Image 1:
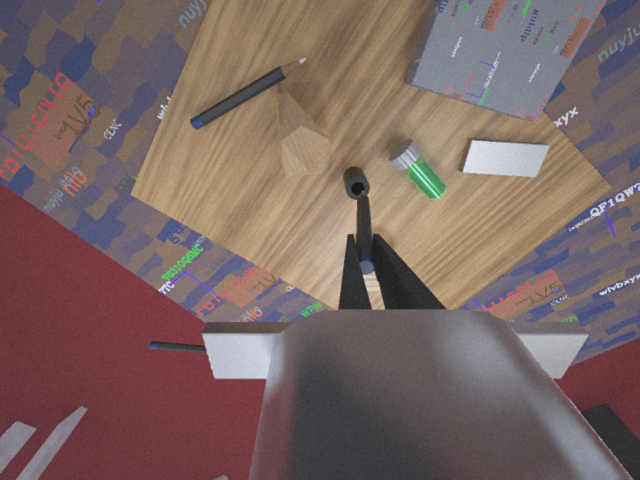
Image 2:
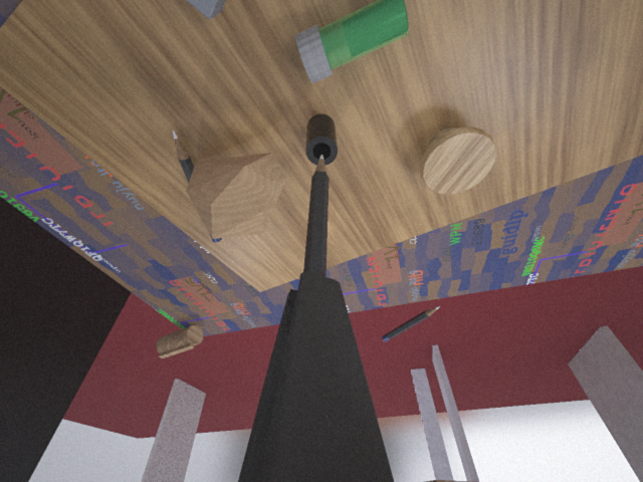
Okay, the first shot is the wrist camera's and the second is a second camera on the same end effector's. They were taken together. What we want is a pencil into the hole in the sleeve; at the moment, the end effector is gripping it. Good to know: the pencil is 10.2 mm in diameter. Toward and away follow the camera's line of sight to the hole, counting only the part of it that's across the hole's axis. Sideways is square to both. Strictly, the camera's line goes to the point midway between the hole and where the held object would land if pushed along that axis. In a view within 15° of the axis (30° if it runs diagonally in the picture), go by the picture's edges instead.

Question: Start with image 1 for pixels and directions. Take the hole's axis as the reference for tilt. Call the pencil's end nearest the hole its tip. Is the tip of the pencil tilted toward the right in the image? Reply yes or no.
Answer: yes
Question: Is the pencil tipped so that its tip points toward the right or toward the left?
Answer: Its tip points toward the right.
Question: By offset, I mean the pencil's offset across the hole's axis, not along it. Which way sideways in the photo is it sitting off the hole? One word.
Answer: right
